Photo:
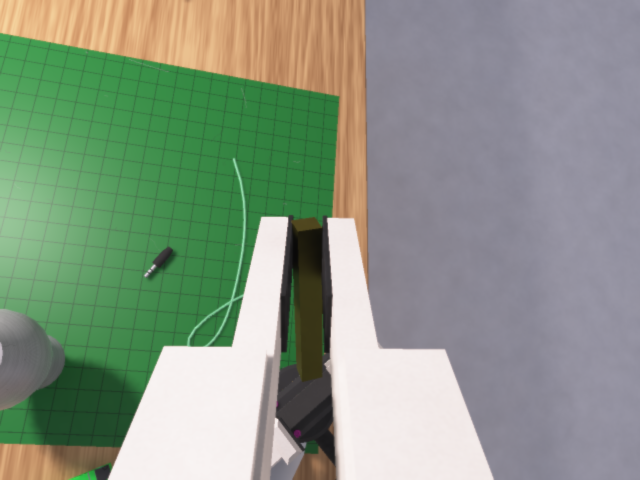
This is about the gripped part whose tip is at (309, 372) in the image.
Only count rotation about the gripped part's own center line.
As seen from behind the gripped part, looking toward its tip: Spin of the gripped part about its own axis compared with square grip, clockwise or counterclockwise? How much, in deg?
Counterclockwise, 17 degrees
